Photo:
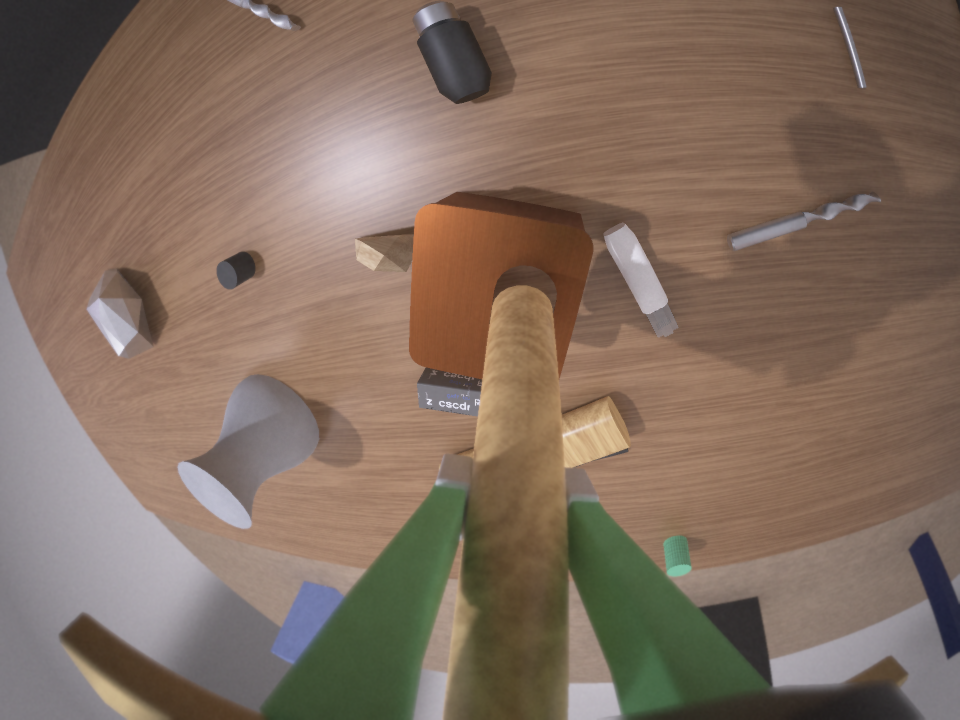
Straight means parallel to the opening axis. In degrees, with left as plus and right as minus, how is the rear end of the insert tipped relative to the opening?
-7°
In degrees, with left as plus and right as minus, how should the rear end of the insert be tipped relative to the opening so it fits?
+7°
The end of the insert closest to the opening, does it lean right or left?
It leans left.
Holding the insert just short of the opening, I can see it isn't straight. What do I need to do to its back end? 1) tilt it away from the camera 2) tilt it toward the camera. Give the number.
2
